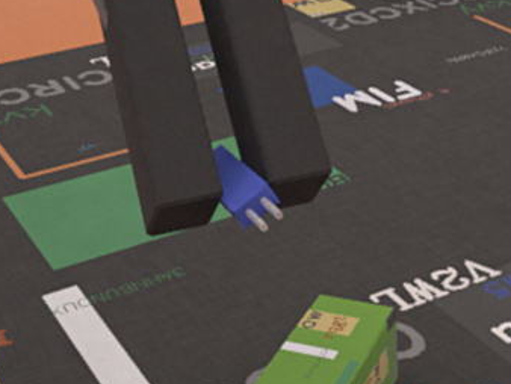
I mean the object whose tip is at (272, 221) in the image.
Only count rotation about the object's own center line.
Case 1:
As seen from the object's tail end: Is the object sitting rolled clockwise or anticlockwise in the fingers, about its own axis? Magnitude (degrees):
clockwise, 28°
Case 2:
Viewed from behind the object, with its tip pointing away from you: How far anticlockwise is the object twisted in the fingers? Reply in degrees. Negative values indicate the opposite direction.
-28
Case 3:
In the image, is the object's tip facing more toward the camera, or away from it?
toward
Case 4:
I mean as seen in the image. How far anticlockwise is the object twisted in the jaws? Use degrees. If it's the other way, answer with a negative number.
28
